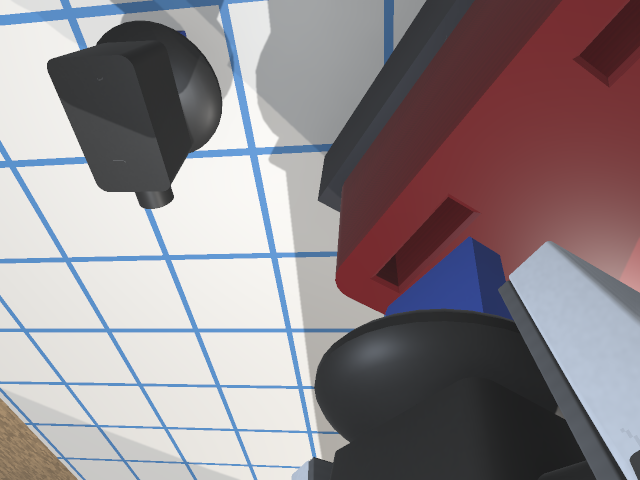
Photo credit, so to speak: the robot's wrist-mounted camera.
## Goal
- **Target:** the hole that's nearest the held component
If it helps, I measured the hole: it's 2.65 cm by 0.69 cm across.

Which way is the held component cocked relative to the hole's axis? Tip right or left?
right
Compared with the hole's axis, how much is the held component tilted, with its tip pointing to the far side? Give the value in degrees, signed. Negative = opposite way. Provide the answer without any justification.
-1
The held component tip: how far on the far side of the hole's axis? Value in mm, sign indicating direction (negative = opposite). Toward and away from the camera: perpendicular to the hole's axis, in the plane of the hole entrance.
-1.0
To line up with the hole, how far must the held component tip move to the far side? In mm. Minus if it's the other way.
1.0
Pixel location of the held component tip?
(437, 281)
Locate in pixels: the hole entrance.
(421, 248)
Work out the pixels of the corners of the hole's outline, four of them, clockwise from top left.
(448, 199), (474, 214), (398, 289), (375, 277)
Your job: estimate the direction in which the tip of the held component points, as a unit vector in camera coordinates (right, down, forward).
[0.18, -0.63, 0.75]
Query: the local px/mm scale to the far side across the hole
3.4
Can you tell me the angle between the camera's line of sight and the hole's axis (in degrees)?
39 deg
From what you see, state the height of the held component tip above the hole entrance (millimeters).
12.5 mm
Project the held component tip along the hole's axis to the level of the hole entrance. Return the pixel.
(429, 243)
